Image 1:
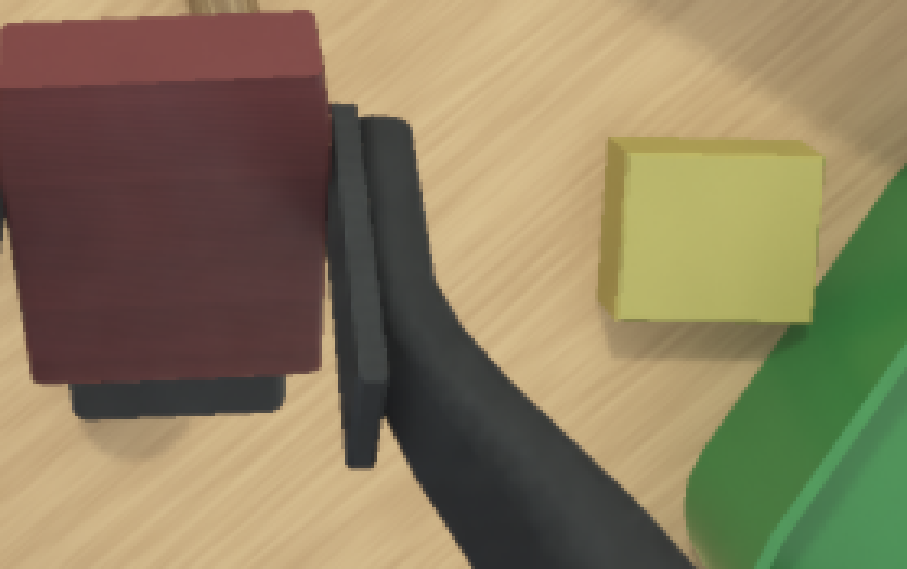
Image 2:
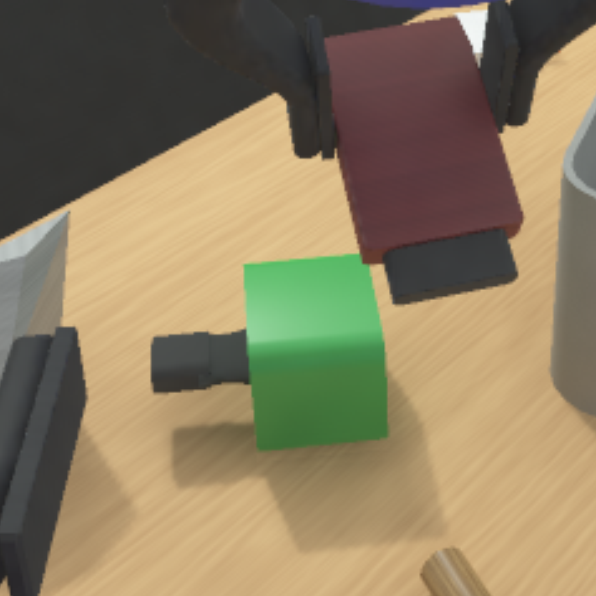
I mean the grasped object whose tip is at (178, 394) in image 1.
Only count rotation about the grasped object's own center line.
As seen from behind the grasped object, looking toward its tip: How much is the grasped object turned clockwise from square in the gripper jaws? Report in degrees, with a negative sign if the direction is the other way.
-2

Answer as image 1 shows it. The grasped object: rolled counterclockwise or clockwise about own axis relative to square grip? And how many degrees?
counterclockwise, 2 degrees
